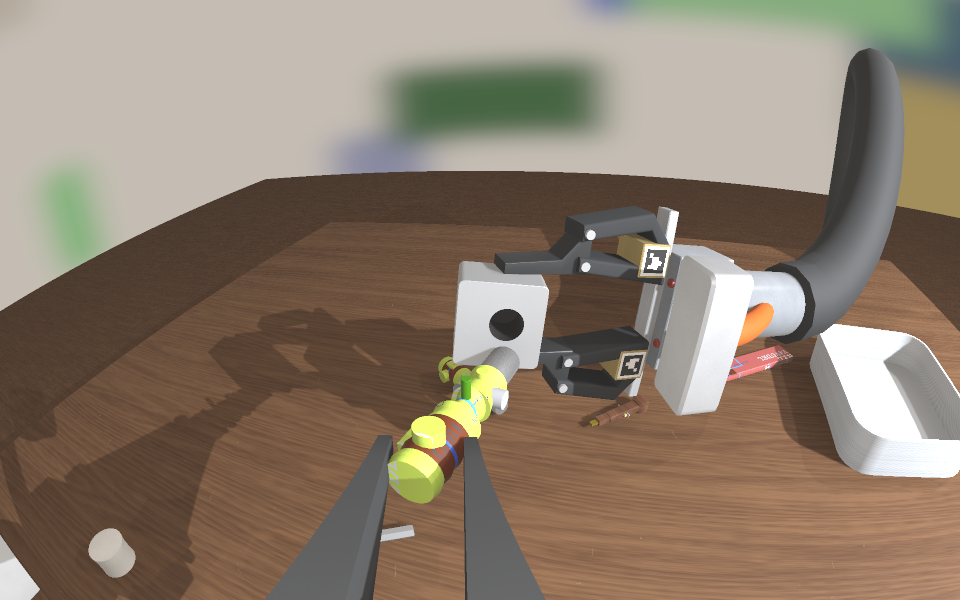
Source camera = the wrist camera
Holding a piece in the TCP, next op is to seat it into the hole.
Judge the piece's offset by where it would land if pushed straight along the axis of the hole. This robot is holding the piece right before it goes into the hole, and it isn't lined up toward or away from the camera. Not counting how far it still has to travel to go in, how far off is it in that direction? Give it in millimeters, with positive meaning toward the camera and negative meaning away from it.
-14.7 mm

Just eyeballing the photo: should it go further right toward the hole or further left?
It should go further right.

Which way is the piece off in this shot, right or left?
It's off to the left.

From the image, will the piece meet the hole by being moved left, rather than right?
No

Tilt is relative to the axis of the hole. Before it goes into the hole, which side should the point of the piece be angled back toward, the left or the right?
It should be angled back toward the left.

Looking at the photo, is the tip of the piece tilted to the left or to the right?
To the right.

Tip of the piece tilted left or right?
Right
